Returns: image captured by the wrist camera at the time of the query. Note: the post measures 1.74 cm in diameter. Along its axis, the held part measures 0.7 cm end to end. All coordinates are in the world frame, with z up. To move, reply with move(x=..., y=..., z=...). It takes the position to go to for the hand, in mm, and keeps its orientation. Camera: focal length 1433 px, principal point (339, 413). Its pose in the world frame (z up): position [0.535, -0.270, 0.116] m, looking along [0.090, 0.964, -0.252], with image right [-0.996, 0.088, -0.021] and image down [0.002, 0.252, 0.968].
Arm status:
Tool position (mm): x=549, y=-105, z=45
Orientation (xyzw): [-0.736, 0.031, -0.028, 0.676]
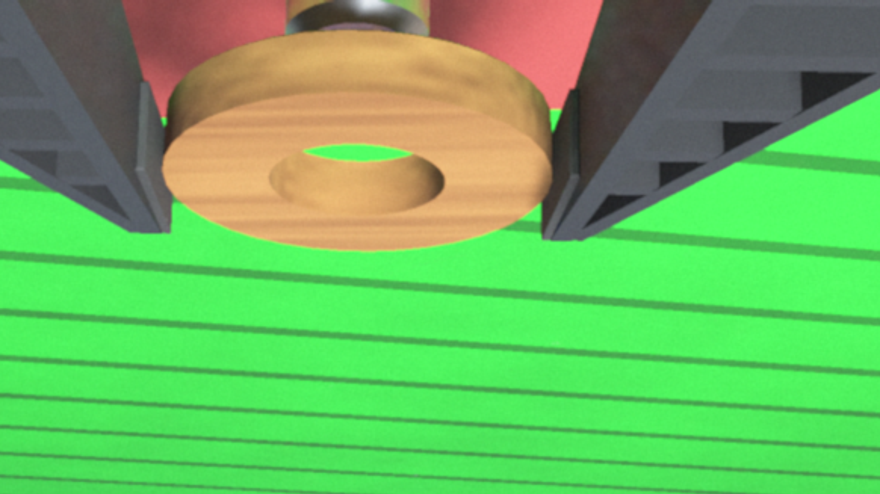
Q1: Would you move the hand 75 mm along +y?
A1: move(x=549, y=-30, z=45)
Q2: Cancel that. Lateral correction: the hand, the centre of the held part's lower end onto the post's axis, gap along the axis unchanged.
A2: move(x=549, y=-105, z=45)
